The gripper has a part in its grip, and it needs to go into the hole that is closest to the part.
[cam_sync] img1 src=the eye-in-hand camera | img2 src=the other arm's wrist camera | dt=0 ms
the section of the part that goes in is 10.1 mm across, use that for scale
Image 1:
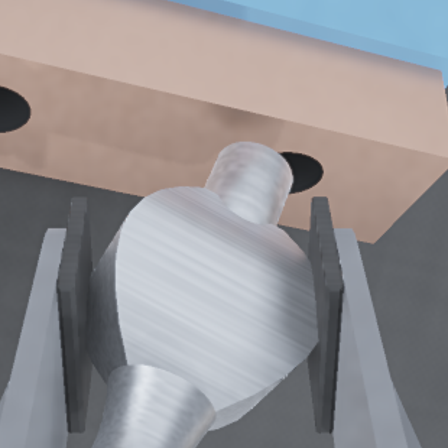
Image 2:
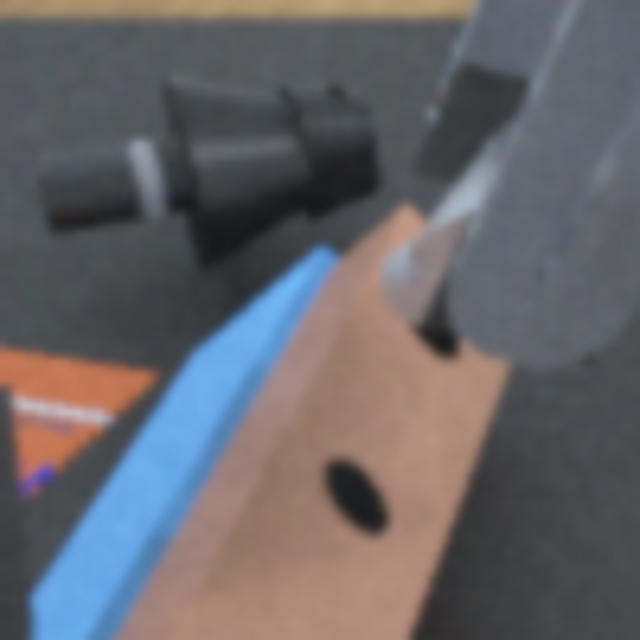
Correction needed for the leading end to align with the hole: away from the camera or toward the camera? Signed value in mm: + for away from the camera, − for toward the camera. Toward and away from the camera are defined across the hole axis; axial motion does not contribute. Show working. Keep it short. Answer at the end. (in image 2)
Image 2: leading end at (410, 288), hole at (433, 328)
Image 1: leading end at (255, 168), hole at (285, 173)
Let g be the gap along the axis, d the offset away from image 2's camera, and s the offset downward in image 2
s ≈ -5.9 mm
In image 2 it looks 0.9 mm out along the axis: 0.89 g + 0.46 d + 0.01 s = 0.9
In image 1 it looks -3.8 mm across the axis (right is positive): 0.78 d - 0.63 s = -3.8
Solving: g = 6.1 mm, d = -9.6 mm
Answer: +9.6

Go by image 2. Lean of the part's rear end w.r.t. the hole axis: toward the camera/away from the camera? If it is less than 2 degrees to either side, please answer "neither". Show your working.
If it were straight, the part would be seen about 63° from end-on
It's seen about 43° from end-on
Its rear end leans 63 - 43 = 20° toward the camera, so its leading end points away from the camera
Answer: toward

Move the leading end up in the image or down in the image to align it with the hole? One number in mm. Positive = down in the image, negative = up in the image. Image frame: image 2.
+5.9

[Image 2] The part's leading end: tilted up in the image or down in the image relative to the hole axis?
up
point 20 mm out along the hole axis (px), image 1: (292, 303)
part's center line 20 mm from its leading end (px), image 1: (206, 289)
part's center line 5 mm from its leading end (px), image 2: (433, 273)
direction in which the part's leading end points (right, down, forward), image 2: [-0.54, 0.39, 0.74]
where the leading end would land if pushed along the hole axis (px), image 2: (378, 314)
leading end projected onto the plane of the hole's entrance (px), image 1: (254, 130)

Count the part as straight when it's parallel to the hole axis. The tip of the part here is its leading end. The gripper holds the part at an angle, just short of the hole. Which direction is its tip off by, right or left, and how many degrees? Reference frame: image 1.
Right, 18 degrees

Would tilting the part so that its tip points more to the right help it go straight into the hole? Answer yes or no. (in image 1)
no
